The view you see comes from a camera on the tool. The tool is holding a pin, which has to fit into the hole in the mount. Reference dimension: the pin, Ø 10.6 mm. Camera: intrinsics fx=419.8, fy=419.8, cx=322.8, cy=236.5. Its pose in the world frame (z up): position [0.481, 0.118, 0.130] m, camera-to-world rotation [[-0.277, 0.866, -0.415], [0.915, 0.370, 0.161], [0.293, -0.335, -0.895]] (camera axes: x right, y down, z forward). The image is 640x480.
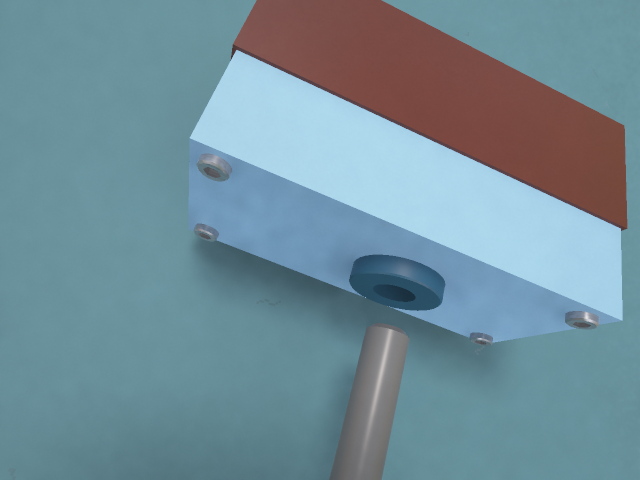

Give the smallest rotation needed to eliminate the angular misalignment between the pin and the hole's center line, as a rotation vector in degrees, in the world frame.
[0, 0, 0]
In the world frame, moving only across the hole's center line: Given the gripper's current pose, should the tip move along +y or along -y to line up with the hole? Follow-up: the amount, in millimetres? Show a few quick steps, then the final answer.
Move right ≈ -0.7 mm, along [0.00, 0.92, 0.38]
Move to the far side ≈ 0.0 mm, along [0.00, 0.38, -0.92]
y: -0.7 × 0.92 + 0.0 × 0.38 = -0.6 mm
Answer: -y, 0.6 mm
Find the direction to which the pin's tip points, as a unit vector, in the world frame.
[-1.00, 0.00, 0.00]
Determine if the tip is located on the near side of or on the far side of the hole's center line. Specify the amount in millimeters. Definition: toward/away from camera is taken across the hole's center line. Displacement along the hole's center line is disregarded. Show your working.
Tip at [388, 329], hole at [393, 293]
Gap along the axis ≈ 9.3 mm
Pushed straight in, it lands at [396, 293]
Its miss has a component of 0.1 px to the near side
Scale that way ≈ 1.35 px/mm
Offset = 0.1 / 1.35 = 0.1 mm
Answer: Near side, 0.1 mm
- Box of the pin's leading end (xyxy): [372, 323, 405, 335]
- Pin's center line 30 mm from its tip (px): [358, 464]
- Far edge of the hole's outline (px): [392, 300]
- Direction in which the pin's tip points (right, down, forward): [0.28, -0.87, 0.42]
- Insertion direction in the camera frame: [0.28, -0.87, 0.42]
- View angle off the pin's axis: 75°
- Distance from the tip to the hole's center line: 0.7 mm
